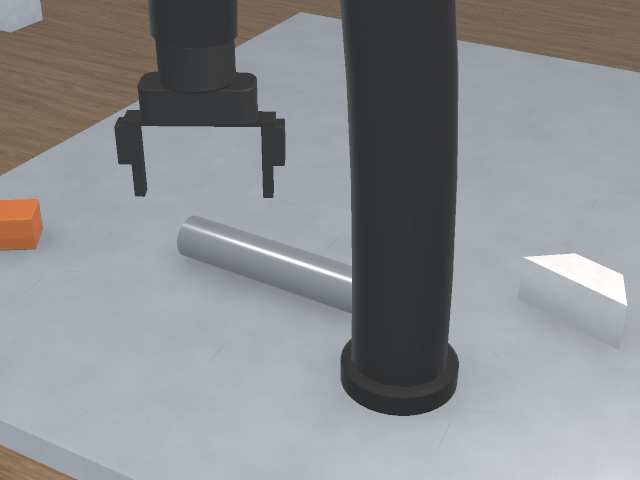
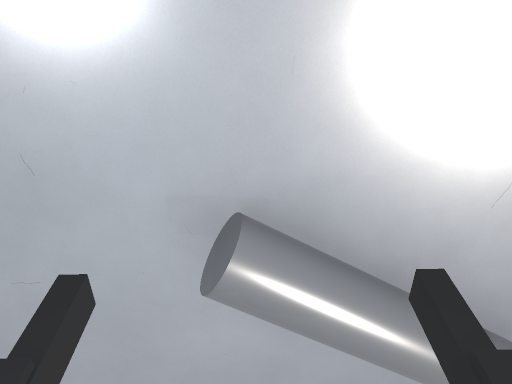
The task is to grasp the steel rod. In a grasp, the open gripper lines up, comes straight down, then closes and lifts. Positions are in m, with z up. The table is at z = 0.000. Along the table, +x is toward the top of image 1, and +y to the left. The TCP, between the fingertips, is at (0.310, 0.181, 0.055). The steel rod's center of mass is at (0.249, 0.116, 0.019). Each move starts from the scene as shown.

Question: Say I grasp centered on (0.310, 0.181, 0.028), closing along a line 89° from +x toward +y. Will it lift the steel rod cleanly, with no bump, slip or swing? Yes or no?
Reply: No

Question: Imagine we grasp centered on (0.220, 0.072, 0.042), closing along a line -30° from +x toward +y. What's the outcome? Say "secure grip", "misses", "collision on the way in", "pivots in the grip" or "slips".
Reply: misses

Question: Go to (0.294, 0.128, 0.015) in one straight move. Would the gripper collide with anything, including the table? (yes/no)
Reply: yes

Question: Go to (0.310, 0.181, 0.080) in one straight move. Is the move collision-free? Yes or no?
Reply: Yes
